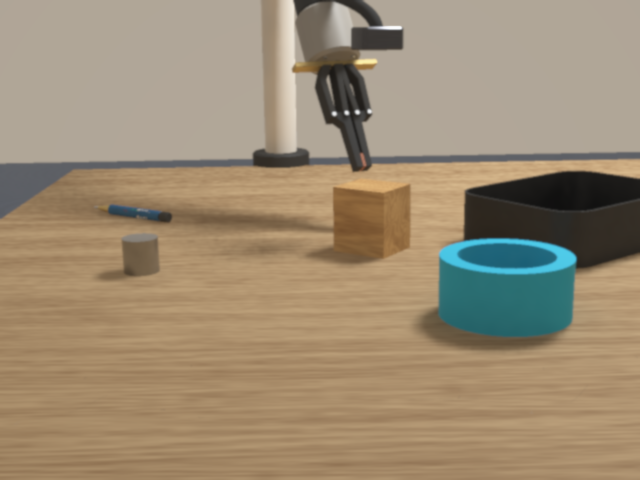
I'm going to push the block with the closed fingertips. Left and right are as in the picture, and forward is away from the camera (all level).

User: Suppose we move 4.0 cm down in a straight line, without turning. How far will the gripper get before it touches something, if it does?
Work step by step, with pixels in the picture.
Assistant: Path of the gripper's tip: (362, 168) to (362, 204)
Height above the table: 6.5 cm to 2.5 cm
Nothing is in the way.
Answer: All the way
